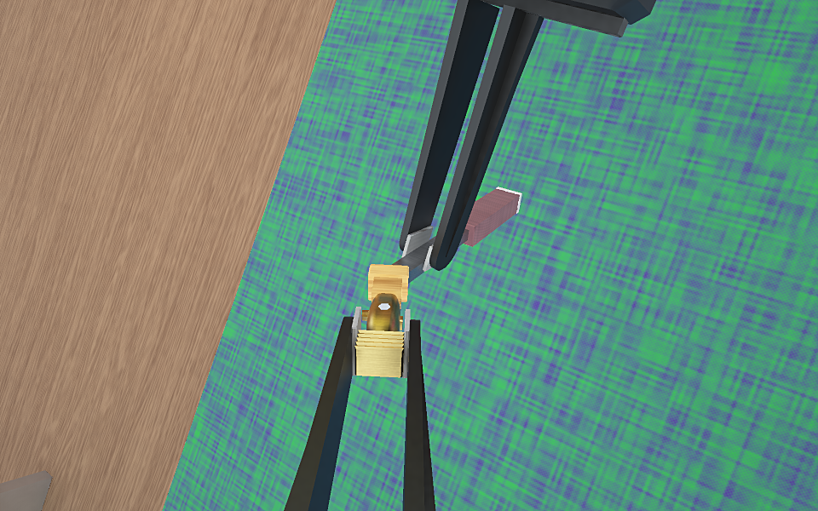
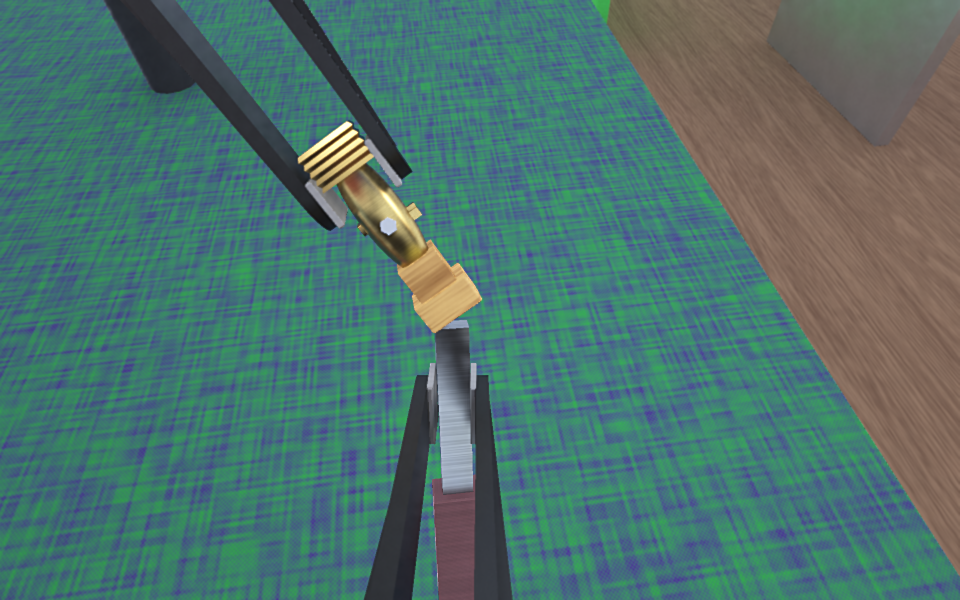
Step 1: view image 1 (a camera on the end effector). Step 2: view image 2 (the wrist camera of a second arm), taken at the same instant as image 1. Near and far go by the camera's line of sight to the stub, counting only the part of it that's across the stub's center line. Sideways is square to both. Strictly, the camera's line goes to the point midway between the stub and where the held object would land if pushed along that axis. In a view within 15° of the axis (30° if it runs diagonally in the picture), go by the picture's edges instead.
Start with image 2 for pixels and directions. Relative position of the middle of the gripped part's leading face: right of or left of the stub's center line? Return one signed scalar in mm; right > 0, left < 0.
1.4

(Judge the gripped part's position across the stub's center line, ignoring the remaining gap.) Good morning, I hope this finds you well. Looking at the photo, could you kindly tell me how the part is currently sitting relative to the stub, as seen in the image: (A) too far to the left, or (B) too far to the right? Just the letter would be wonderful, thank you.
B

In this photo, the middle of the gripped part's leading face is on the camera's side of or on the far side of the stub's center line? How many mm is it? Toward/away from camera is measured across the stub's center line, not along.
camera's side, 0.6 mm

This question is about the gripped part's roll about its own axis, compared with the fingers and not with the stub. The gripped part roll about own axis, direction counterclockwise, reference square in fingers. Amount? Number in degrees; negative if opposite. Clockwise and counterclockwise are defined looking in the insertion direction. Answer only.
0

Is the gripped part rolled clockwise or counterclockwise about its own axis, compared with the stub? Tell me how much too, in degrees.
counterclockwise, 2°

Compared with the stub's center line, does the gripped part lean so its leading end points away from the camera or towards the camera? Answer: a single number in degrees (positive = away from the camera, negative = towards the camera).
6

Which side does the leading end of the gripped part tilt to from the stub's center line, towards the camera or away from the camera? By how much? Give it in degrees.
away, 6°
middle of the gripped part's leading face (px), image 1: [389, 277]
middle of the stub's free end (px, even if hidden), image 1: [397, 275]
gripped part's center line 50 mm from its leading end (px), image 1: [381, 340]
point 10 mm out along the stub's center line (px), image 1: [385, 283]
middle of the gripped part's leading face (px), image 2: [455, 309]
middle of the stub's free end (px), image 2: [451, 324]
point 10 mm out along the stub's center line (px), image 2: [450, 295]
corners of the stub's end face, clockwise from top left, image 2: [433, 321], [466, 319], [469, 327], [435, 329]
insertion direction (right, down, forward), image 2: [0.02, 0.94, 0.33]
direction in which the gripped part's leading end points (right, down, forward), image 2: [0.55, 0.74, 0.39]
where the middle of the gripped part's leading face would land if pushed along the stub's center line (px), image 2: [455, 325]
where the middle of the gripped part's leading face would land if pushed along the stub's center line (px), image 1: [395, 273]
